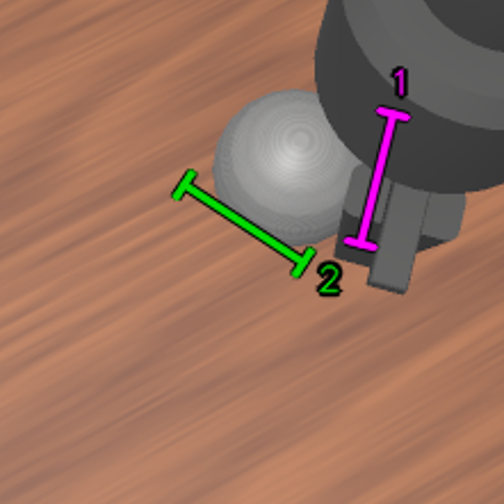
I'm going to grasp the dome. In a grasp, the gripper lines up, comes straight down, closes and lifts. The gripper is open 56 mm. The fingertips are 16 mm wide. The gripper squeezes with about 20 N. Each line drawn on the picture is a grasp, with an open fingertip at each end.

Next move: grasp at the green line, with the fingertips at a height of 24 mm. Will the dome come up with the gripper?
No
